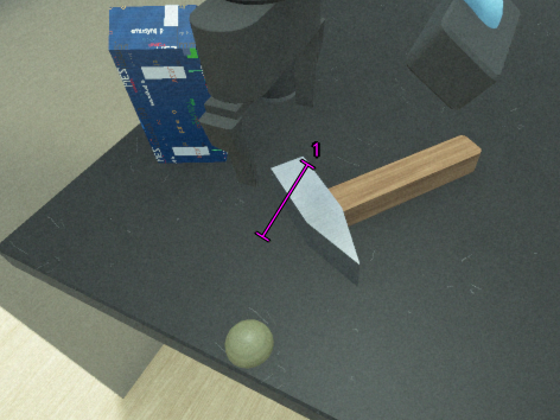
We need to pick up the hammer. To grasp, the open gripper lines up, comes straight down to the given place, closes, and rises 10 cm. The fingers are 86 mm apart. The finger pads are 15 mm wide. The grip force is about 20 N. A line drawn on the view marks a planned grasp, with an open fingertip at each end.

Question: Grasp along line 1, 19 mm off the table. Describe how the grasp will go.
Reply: It swings in the fingers, since they grip too far from its center of mass.
